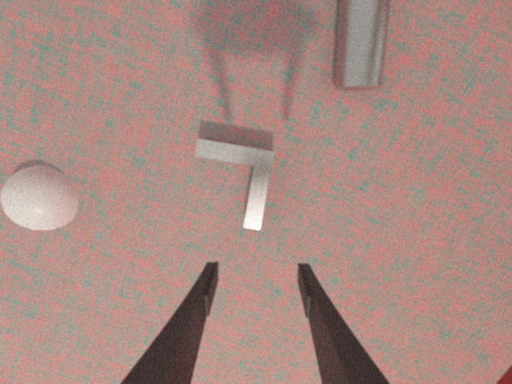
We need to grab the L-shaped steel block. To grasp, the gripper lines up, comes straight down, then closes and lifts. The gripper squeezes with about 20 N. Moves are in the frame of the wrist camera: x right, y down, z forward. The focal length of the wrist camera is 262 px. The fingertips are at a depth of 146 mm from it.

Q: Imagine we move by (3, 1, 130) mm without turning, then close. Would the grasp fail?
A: Yes

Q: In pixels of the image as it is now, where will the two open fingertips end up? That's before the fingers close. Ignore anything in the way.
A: (239, 234) and (280, 235)

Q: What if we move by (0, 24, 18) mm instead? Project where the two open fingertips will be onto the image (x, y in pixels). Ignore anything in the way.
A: (222, 300) and (292, 302)

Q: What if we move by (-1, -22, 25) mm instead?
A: (221, 225) and (289, 226)

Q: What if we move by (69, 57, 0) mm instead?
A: (341, 371) and (420, 373)

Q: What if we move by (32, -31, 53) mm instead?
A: (270, 208) and (328, 209)

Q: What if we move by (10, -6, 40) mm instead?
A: (241, 244) and (303, 245)

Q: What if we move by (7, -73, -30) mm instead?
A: (225, 125) and (325, 126)

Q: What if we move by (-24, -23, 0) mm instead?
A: (174, 228) and (253, 229)

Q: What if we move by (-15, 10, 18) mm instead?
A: (199, 277) and (269, 279)
